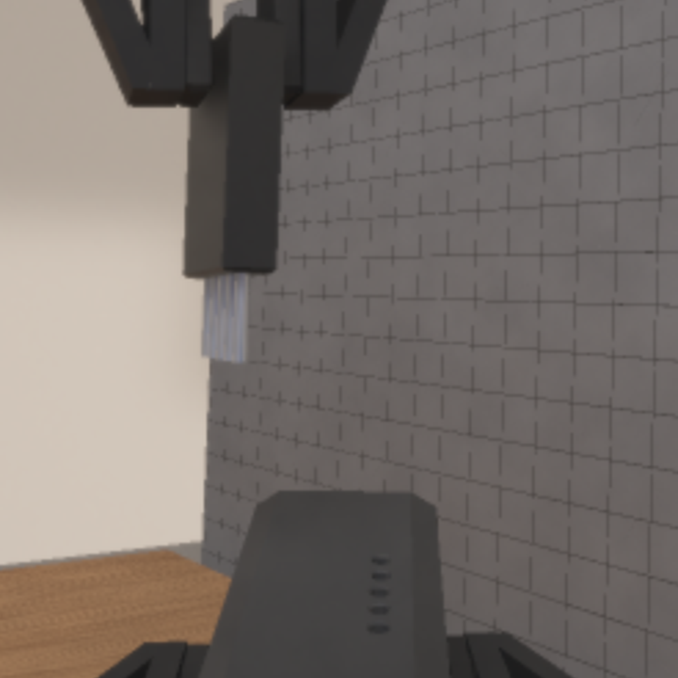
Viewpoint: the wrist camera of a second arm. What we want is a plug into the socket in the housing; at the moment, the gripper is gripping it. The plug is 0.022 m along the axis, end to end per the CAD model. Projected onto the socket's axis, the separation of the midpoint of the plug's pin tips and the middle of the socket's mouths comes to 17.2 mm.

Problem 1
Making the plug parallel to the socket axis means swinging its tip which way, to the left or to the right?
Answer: right

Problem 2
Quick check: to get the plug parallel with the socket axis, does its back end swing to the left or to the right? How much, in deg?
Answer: left, 3°

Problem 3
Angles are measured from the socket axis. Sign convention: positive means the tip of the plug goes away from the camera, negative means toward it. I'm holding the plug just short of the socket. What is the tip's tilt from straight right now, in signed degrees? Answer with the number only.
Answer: -13

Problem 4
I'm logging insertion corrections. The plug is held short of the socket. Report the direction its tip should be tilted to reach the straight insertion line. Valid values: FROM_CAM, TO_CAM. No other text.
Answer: FROM_CAM

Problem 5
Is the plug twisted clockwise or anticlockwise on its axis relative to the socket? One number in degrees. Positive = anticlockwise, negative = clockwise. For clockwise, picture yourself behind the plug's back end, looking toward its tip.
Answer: 22

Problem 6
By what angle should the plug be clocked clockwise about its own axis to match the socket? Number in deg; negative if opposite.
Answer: 22
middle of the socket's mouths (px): (379, 591)
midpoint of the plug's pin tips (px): (222, 359)
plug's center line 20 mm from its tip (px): (233, 72)
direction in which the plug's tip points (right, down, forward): [-0.03, 1.00, -0.06]
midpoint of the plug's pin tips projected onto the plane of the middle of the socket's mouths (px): (228, 592)
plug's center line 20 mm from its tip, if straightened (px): (214, 63)
